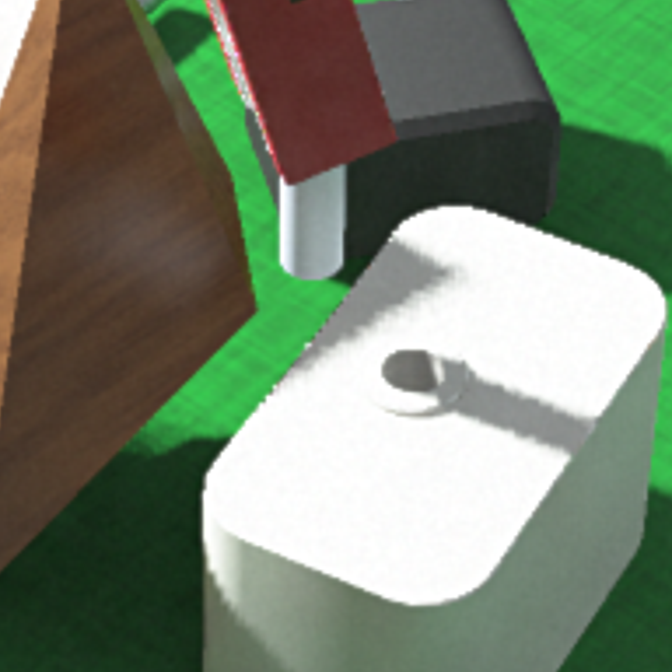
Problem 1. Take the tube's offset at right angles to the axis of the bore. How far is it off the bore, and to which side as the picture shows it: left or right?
13.2 mm to the left

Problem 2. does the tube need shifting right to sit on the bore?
yes

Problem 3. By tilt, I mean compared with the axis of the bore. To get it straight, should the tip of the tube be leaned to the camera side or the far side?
Lean it 4° to the camera side.

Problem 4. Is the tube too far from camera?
Yes
